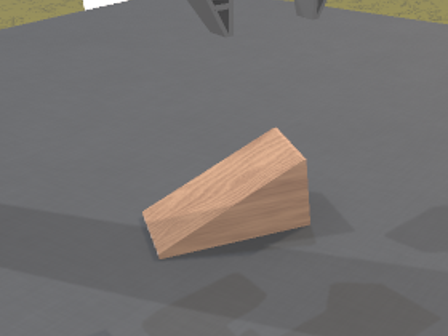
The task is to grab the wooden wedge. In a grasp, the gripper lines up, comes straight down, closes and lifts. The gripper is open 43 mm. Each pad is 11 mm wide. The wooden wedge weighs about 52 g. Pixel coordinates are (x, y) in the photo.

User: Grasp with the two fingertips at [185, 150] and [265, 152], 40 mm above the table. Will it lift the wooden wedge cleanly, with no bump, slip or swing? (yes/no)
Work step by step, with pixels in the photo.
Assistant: Way in: clear.
Between the pads: nothing. They close 6 mm short of it.
Answer: no
